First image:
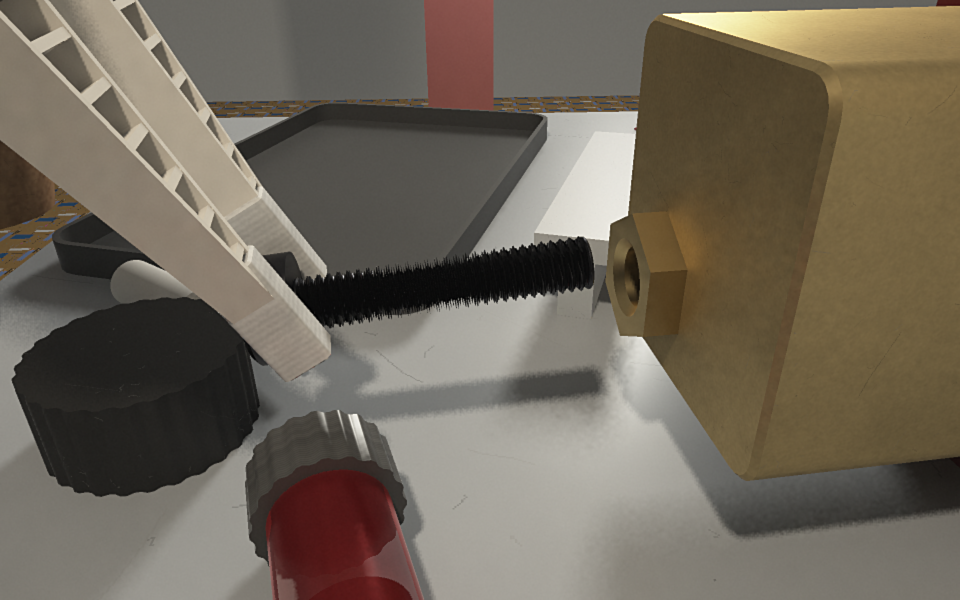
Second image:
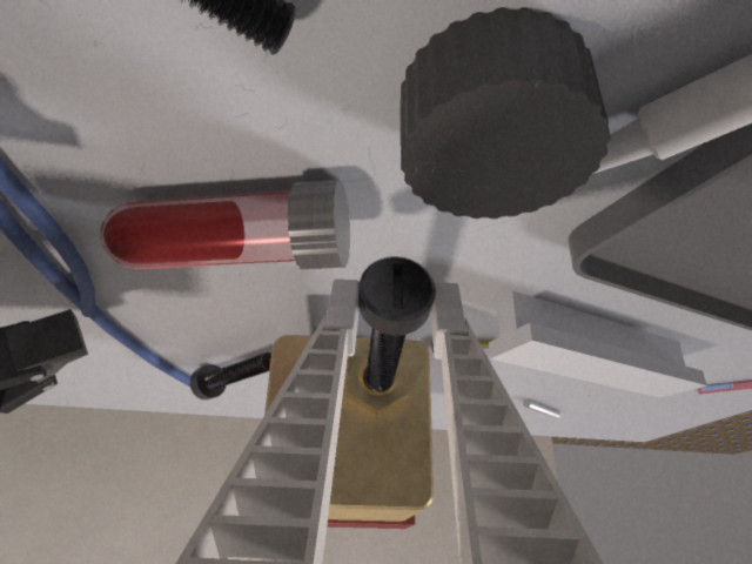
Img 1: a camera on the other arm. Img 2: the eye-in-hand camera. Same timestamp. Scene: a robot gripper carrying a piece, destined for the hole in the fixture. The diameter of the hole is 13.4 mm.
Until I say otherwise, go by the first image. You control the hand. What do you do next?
Tilt the piece's tail end 4 degrees toward the top of the picture and 2 degrees nearer to the camera, pivoting on its tip. Move the piece 3.9 mm toward the bottom of the picture and 2.0 mm further from the camera. Then guide it straight in.
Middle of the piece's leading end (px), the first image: (587, 262)
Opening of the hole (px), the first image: (625, 277)
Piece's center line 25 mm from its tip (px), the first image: (473, 279)
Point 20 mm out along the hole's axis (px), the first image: (537, 284)
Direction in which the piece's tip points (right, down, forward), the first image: [0.99, -0.15, 0.08]
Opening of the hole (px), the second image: (378, 375)
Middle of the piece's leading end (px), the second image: (379, 379)
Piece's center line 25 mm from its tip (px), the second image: (384, 353)
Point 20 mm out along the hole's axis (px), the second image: (381, 360)
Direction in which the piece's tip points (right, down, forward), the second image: [-0.07, 0.54, 0.84]
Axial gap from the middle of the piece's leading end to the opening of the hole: 9.0 mm
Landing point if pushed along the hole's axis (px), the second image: (378, 385)
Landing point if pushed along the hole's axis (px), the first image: (627, 259)
